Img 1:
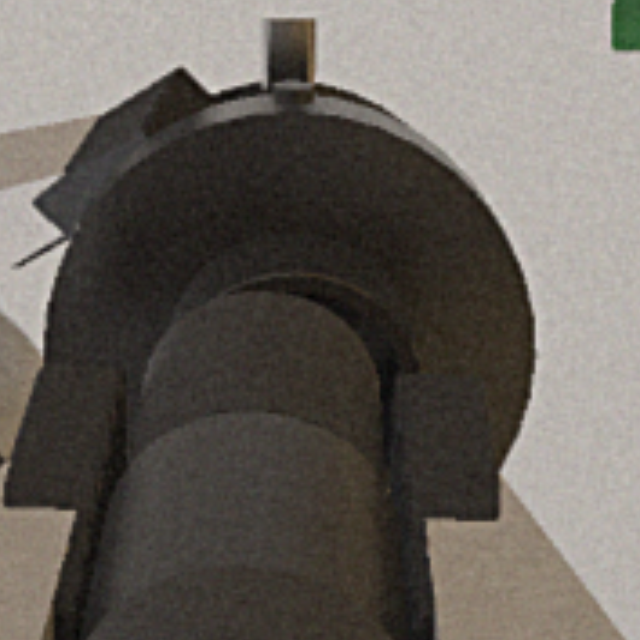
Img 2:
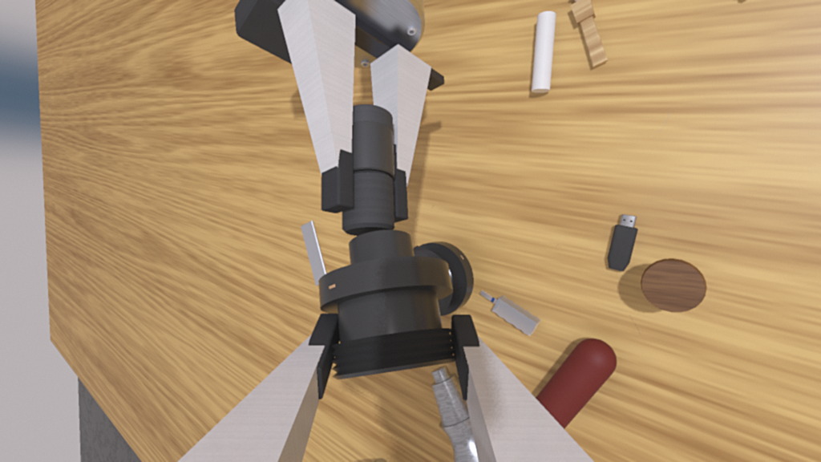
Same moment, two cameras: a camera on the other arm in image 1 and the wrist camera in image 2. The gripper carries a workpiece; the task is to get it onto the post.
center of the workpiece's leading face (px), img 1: [293, 404]
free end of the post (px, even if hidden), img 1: [261, 390]
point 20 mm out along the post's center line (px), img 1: [267, 301]
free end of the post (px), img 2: [368, 231]
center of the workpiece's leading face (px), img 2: [380, 240]
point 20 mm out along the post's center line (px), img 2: [369, 276]
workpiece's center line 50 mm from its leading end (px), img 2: [394, 358]
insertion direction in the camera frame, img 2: [-0.04, -0.98, 0.22]
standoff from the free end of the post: 4 mm
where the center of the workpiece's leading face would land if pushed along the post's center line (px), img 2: [379, 231]
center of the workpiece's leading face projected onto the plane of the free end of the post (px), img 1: [292, 426]

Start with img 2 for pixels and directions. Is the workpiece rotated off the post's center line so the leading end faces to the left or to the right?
left

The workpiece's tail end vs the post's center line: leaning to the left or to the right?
right

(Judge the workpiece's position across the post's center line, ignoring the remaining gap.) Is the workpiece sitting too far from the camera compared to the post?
No

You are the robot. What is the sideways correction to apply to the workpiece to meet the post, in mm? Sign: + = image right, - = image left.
-5 mm

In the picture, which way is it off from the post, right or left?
right

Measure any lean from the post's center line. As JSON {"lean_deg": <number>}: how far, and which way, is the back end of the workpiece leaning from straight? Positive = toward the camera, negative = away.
{"lean_deg": 8}

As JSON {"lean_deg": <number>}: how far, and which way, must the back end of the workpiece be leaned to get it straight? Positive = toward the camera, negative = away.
{"lean_deg": -8}
